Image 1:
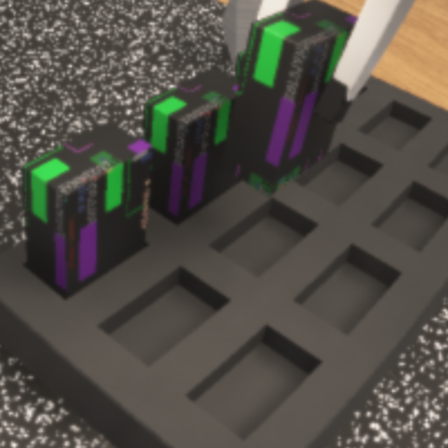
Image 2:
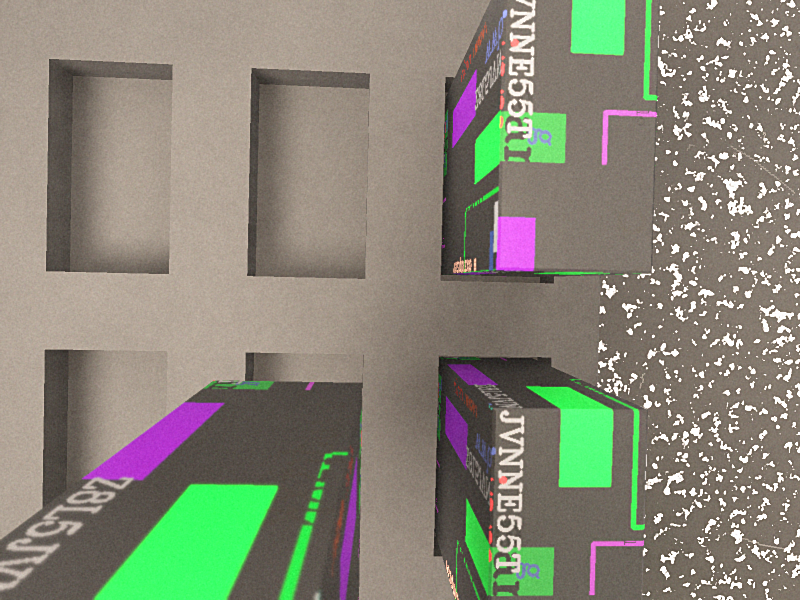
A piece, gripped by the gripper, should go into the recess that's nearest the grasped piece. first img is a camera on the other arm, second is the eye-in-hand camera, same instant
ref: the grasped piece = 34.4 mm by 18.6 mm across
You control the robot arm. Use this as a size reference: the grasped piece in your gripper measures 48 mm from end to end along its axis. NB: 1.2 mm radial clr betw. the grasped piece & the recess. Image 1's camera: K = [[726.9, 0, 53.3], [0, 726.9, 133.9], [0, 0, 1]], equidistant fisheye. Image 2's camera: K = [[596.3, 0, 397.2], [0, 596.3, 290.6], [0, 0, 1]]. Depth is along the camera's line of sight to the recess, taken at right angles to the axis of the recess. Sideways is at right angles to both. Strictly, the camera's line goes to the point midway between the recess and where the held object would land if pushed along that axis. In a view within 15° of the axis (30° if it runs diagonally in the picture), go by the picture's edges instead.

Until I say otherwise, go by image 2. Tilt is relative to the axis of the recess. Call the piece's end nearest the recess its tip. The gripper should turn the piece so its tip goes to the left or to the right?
So the tip goes to the left.
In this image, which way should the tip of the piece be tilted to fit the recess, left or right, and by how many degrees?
Left, 1.7 degrees
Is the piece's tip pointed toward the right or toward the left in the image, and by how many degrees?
Toward the right, 1.7°
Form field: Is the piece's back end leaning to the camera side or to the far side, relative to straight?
The back end leans 3.9° to the far side.
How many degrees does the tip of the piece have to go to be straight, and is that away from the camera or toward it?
3.9°, away from the camera
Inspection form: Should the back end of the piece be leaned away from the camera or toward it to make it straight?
The back end should be leaned 3.9° toward the camera.
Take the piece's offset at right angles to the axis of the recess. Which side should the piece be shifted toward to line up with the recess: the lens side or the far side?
the far side
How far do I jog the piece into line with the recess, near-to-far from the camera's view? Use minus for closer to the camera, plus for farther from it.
+1.9 mm
